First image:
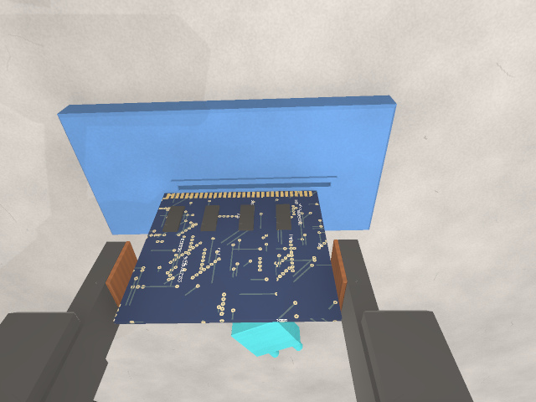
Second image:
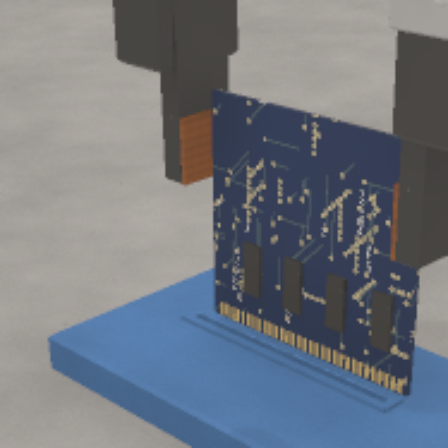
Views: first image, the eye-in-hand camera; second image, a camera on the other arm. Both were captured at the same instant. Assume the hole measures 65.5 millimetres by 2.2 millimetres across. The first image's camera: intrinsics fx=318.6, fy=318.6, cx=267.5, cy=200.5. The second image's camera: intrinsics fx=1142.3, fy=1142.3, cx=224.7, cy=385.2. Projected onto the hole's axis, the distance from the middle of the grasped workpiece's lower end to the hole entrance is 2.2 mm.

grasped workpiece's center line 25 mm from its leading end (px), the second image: [308, 257]
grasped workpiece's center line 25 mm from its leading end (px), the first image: [236, 235]
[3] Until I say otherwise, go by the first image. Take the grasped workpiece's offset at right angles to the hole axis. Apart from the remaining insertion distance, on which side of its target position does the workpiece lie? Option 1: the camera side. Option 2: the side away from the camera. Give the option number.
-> 2
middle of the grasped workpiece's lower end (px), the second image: [305, 350]
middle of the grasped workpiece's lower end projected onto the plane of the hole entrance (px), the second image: [305, 358]
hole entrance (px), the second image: [284, 353]
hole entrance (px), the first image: [253, 186]
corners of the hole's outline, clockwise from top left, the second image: [195, 315], [201, 313], [386, 396], [381, 400]
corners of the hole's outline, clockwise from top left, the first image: [179, 186], [329, 182], [328, 187], [180, 190]
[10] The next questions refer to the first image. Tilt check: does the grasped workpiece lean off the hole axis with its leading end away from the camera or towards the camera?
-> towards
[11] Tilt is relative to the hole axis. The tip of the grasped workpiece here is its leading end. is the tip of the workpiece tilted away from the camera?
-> no
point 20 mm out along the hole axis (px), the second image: [284, 281]
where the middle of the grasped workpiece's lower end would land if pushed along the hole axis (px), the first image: [241, 189]
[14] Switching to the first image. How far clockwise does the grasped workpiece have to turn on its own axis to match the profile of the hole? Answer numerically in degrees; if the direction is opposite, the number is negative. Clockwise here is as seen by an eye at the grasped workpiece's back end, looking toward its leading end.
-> -1
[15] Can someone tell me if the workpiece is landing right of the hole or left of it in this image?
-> It's landing left of it.
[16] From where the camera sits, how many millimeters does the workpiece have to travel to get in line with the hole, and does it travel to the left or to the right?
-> 5.4 mm, to the right
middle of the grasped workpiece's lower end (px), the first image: [240, 193]
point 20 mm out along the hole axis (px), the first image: [251, 217]
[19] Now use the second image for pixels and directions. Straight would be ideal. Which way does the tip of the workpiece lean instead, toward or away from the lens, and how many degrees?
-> Toward the lens, 2°
